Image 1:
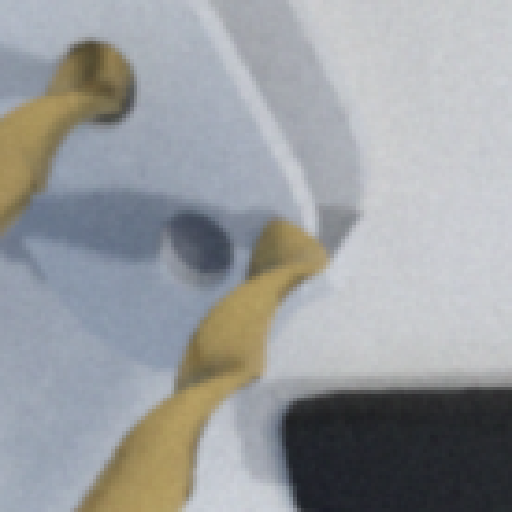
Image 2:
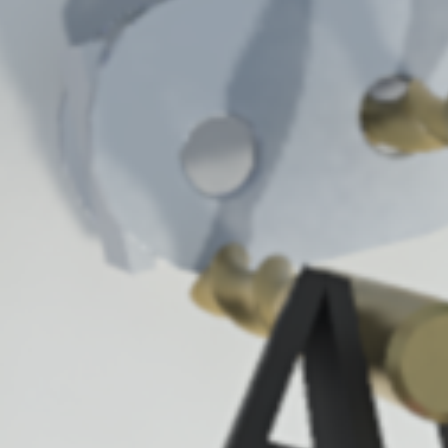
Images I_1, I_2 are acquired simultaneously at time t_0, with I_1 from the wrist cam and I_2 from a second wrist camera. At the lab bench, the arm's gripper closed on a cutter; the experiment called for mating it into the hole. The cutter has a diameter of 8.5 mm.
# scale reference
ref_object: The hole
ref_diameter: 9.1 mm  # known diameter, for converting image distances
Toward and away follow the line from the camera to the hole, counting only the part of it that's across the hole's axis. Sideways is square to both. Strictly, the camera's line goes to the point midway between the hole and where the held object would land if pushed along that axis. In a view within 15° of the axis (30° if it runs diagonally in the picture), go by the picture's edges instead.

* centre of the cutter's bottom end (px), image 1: (298, 244)
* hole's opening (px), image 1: (193, 251)
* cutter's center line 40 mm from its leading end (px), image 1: (165, 454)
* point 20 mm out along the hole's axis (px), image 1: (126, 335)
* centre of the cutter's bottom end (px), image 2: (220, 277)
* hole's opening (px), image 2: (223, 156)
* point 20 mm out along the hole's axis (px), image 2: (271, 160)
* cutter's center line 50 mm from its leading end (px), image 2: (332, 319)
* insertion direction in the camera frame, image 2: [-0.32, -0.19, 0.93]
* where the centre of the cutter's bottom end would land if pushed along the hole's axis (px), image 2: (215, 275)
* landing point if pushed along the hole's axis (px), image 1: (304, 236)

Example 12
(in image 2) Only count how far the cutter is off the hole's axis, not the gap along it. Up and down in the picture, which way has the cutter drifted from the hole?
Down

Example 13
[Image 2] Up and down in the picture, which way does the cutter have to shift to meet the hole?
Up

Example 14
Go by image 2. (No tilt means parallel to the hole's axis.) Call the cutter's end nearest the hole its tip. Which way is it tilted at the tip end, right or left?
right

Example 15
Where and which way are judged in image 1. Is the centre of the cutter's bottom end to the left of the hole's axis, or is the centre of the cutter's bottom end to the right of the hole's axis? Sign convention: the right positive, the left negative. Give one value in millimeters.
9

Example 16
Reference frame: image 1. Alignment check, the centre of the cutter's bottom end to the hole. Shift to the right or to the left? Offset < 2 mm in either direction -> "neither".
left
